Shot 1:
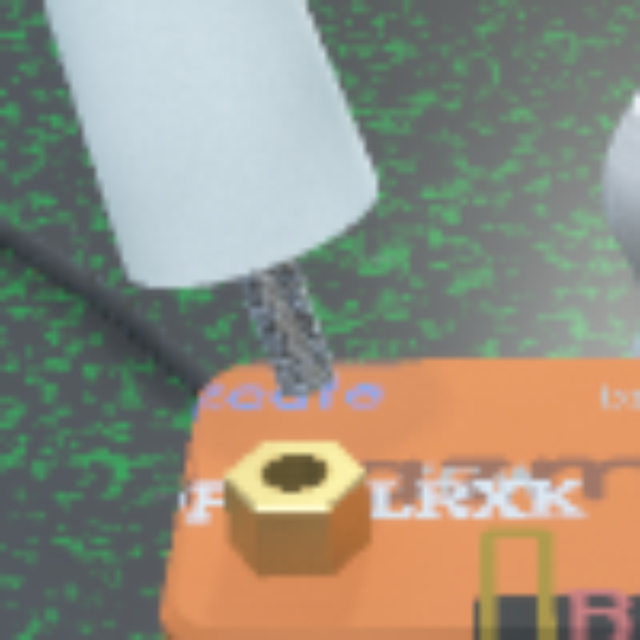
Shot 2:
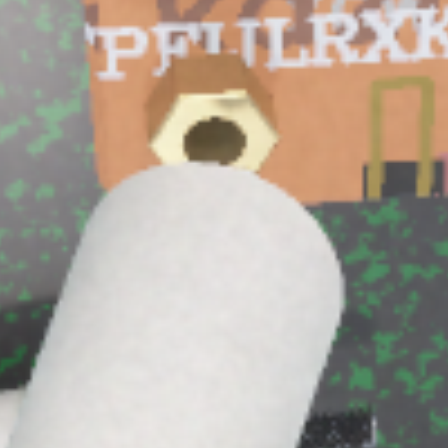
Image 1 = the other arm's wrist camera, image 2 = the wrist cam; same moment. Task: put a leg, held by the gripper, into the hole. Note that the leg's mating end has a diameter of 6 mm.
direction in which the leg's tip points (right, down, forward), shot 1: [0.31, 0.86, 0.39]
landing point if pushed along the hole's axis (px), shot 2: (230, 137)
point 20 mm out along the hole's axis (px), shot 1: (283, 295)
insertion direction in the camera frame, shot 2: [0.04, -0.48, 0.88]
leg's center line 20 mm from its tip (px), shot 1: (241, 198)
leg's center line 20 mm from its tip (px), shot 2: (202, 296)
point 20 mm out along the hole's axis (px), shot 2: (232, 260)
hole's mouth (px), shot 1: (295, 472)
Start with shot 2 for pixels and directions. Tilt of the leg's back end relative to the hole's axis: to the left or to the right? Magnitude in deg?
15 deg left
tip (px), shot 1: (308, 384)
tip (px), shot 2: (239, 190)
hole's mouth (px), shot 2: (214, 143)
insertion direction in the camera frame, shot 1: [0.05, 0.84, 0.54]
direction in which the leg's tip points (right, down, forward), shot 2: [0.32, -0.38, 0.87]
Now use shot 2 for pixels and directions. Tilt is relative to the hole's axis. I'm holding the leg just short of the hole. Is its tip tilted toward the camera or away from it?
Away from the camera.
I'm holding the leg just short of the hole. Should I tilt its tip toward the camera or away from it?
Toward the camera.
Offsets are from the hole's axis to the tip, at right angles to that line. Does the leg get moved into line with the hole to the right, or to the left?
left
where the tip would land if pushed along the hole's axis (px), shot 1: (313, 468)
